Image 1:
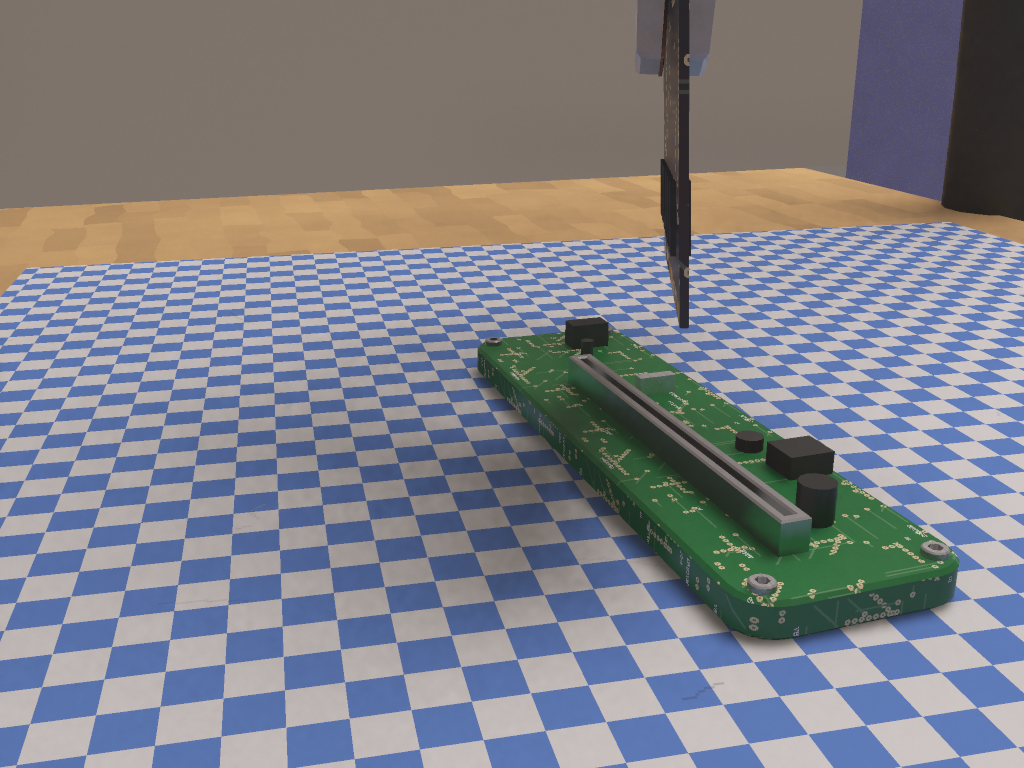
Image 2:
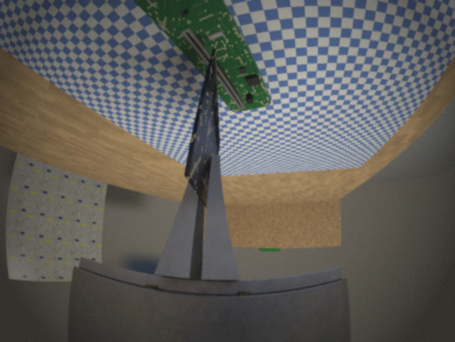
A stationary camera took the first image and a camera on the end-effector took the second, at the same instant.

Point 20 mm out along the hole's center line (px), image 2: (218, 94)
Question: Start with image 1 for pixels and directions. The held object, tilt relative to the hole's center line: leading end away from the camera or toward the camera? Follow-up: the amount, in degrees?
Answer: Toward, 4°
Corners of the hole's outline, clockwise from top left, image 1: (582, 359), (589, 358), (788, 508), (778, 509)
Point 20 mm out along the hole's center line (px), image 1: (671, 333)
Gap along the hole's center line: 31.3 mm
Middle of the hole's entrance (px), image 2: (220, 76)
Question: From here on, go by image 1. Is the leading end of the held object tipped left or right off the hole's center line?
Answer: Right
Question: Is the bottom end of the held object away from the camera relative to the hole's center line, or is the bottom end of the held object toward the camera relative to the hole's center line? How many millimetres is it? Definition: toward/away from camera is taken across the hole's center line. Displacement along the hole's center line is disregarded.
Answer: 0.0 mm
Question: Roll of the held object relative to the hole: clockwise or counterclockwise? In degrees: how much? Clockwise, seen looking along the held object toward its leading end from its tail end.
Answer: Clockwise, 25°
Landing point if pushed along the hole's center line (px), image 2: (220, 76)
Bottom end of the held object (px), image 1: (674, 281)
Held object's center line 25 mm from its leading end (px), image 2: (213, 135)
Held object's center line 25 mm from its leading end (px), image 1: (673, 160)
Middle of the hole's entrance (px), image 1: (667, 420)
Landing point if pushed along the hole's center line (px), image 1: (667, 420)
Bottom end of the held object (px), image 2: (217, 106)
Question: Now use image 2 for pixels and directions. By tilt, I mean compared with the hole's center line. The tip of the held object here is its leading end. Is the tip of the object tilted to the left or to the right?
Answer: The tip is tilted to the right.
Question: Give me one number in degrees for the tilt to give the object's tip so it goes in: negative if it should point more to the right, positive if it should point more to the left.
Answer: +3°
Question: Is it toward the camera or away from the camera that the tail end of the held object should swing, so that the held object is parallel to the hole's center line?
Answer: Away
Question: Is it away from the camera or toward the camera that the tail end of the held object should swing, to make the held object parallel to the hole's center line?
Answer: Away
